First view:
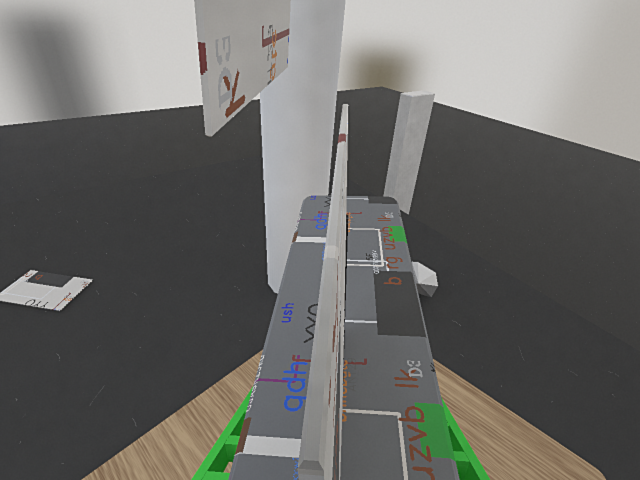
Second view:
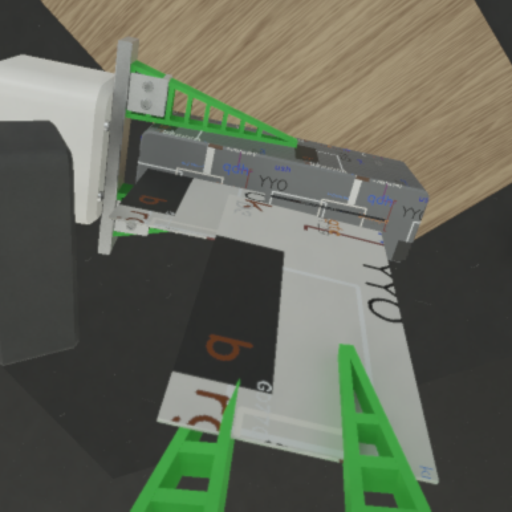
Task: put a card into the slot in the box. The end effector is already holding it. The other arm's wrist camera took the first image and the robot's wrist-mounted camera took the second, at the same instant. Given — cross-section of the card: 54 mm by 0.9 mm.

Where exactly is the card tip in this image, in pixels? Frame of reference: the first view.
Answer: [259, 91]
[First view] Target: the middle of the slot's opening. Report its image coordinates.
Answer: [345, 257]
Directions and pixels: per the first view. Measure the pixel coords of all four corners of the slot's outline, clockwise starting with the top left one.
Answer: [344, 215], [348, 216], [345, 319], [339, 319]
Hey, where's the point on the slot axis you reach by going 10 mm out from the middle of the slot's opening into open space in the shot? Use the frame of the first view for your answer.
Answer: [345, 229]
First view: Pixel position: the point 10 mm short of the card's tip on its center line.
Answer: [260, 31]
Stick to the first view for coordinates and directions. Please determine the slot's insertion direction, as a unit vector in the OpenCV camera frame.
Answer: [0.02, 0.84, 0.54]
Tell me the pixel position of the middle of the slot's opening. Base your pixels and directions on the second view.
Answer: [328, 208]
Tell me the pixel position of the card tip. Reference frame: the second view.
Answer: [305, 213]
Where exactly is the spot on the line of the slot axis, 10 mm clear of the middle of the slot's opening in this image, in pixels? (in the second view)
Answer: [330, 217]
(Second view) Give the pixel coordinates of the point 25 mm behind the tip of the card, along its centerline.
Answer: [304, 257]
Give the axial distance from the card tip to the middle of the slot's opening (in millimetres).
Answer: 51.4 mm
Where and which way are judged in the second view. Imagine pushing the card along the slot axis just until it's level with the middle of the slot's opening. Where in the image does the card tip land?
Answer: [300, 166]
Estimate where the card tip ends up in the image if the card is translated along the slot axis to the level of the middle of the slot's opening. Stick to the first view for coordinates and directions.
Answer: [281, 293]
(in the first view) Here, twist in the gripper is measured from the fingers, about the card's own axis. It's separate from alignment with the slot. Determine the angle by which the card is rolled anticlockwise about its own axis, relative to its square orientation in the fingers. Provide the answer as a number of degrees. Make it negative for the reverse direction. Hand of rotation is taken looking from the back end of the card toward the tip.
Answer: -13
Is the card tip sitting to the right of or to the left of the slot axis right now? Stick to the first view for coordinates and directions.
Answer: Left
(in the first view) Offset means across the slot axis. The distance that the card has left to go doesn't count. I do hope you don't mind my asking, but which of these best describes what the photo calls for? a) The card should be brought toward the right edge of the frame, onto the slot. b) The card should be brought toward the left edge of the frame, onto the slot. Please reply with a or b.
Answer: a
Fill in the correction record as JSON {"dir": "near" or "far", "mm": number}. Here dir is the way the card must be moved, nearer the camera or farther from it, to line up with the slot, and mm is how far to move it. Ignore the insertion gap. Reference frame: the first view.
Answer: {"dir": "far", "mm": 15.3}
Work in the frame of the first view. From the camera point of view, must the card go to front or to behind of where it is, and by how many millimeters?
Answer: To behind, 15.3 mm
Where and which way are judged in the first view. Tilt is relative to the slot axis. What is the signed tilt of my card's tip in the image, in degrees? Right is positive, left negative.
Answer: -7°
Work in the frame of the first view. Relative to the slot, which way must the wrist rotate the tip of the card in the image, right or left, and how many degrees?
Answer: Right, 7 degrees
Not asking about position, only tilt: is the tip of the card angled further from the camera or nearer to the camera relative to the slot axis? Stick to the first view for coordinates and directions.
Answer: Further
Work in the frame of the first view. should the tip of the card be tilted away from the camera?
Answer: no
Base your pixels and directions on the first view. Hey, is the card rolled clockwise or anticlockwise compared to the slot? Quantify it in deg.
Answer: Clockwise, 2 deg
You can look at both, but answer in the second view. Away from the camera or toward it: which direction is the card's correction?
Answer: Away from the camera.
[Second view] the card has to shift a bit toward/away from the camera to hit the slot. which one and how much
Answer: away, 22.3 mm
